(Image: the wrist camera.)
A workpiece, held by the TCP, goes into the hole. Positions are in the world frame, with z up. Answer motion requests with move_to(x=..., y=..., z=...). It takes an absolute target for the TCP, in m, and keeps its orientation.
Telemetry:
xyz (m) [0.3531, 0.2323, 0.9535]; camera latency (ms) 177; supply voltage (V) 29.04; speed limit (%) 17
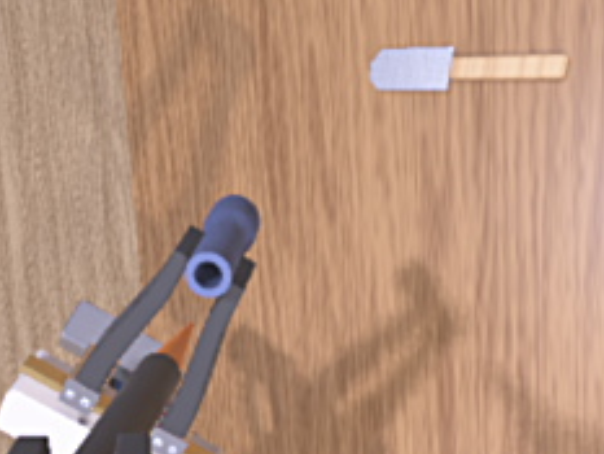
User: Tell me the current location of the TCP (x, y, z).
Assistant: [0.3531, 0.2323, 0.9535]
